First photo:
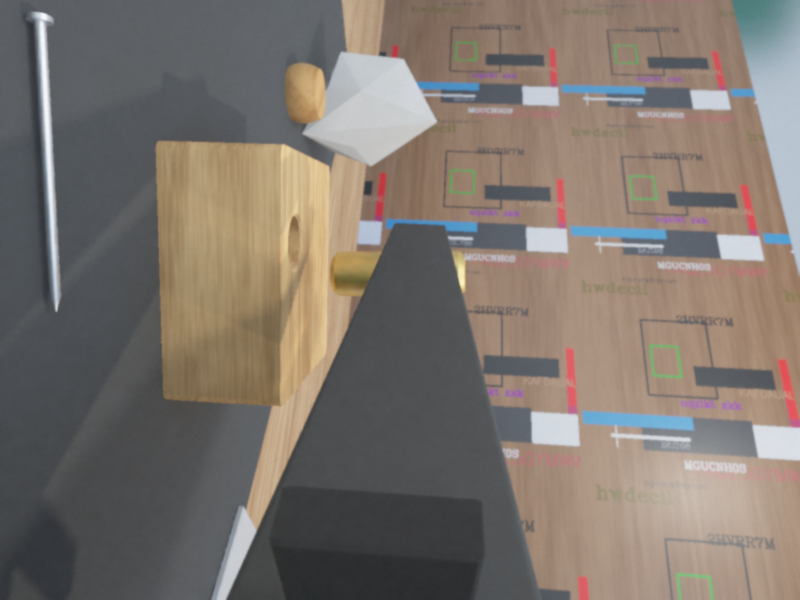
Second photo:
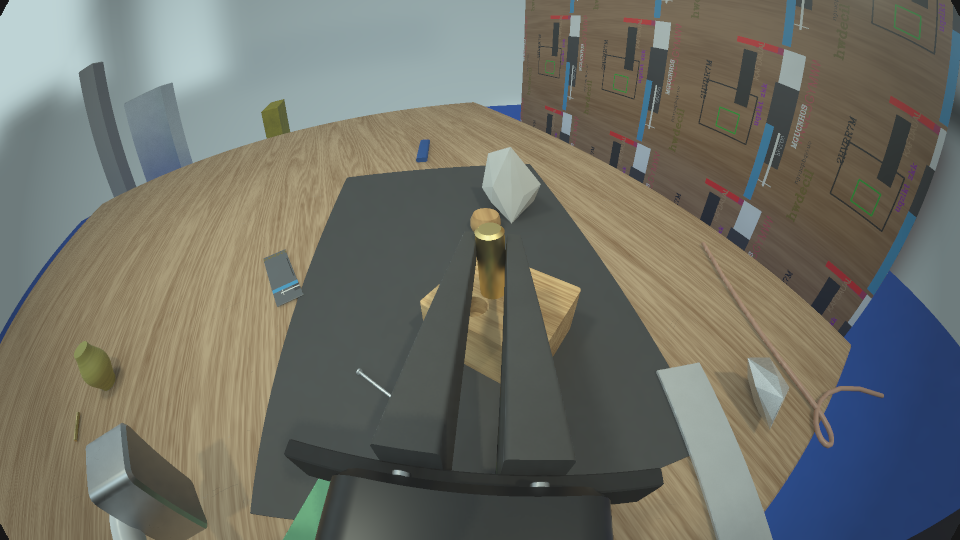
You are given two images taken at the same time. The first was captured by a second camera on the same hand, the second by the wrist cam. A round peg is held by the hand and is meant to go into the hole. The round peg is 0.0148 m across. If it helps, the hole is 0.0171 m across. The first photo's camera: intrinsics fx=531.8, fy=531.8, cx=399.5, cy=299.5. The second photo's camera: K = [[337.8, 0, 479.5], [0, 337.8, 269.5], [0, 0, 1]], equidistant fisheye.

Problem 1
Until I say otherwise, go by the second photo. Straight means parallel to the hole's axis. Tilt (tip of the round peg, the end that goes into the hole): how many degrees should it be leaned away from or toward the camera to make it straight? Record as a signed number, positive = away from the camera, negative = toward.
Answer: -2°

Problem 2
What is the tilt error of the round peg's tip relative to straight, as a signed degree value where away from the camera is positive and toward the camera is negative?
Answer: +2°

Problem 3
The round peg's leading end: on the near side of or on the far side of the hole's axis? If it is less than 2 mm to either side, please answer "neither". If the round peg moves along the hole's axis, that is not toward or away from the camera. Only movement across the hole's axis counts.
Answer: neither
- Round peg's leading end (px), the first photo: x=334, y=273
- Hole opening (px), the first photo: x=295, y=242
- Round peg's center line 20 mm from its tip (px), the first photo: x=393, y=273
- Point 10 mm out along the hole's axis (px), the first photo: x=326, y=243
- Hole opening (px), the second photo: x=473, y=305
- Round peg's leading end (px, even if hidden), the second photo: x=493, y=292
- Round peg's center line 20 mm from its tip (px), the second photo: x=491, y=265
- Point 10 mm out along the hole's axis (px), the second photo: x=473, y=292
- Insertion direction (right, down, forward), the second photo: [-0.01, 0.78, 0.63]
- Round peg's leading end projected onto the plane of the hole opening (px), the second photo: x=492, y=306
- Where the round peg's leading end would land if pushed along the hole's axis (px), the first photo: x=300, y=272

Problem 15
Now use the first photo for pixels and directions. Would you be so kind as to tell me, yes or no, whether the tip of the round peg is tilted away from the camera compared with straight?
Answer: Yes

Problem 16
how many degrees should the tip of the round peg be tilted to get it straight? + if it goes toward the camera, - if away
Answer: +4°

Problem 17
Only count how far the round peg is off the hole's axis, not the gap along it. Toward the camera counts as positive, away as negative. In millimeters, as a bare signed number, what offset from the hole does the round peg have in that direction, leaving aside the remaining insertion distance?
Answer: -6

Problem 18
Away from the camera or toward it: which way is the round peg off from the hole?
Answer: away

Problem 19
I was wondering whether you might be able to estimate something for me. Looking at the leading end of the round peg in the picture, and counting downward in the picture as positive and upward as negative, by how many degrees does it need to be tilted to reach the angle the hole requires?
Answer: -3°

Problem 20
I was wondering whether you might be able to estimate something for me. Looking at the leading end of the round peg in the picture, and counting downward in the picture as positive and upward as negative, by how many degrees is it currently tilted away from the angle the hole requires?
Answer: +3°
